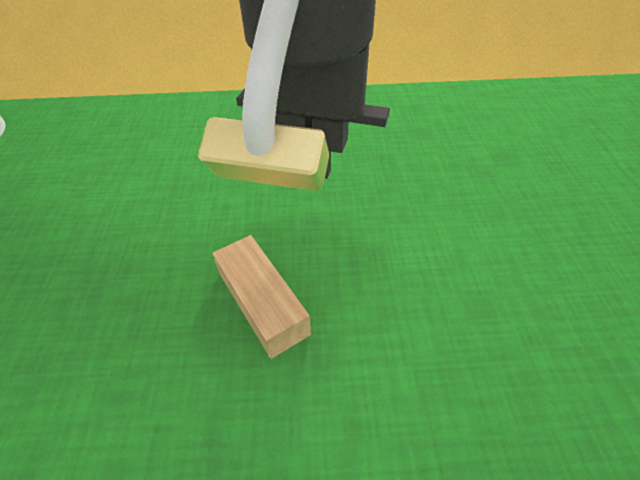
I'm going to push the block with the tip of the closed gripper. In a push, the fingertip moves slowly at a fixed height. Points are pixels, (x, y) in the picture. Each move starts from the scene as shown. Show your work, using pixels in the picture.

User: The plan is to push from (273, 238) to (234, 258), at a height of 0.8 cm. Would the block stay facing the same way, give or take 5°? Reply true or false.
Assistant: Center of mass: (260, 292)
Looking along the push, its line passes 3.9 cm right of the center of mass.
Pushing on the right turns it counterclockwise.
Answer: false

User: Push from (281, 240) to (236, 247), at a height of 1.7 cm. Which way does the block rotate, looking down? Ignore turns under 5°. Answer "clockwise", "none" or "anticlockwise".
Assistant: Center of mass: (260, 292)
Looking along the push, its line passes 3.9 cm right of the center of mass.
Pushing on the right turns it counterclockwise.
Answer: anticlockwise

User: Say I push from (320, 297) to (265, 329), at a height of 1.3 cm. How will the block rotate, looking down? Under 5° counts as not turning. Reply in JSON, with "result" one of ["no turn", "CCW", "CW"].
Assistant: Center of mass: (260, 292)
Looking along the push, its line passes 2.6 cm left of the center of mass.
Pushing on the left turns it clockwise.
Answer: {"result": "CW"}

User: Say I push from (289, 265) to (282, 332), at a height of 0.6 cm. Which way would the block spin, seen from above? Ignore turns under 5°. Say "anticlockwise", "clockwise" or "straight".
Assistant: Center of mass: (260, 292)
Looking along the push, its line passes 1.7 cm left of the center of mass.
Pushing on the left turns it clockwise.
Answer: clockwise

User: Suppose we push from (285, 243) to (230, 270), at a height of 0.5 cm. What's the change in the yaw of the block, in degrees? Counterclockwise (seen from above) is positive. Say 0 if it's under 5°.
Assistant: Center of mass: (260, 292)
Looking along the push, its line passes 3.4 cm right of the center of mass.
Pushing on the right turns it counterclockwise.
Answer: 31

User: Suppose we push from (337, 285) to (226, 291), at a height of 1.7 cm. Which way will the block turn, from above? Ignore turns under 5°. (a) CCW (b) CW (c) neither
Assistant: Center of mass: (260, 292)
The line of the push goes through the center of mass.
The fingertip meets that side 30° from head-on, so it slides along it, and the force ends up left of the center of mass.
That turns it clockwise.
Answer: b
